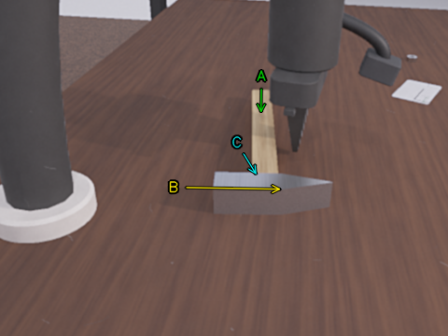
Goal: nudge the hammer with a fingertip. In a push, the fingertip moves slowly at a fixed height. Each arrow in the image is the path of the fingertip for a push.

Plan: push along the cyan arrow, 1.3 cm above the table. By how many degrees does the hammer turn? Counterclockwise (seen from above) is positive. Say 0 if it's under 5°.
-9
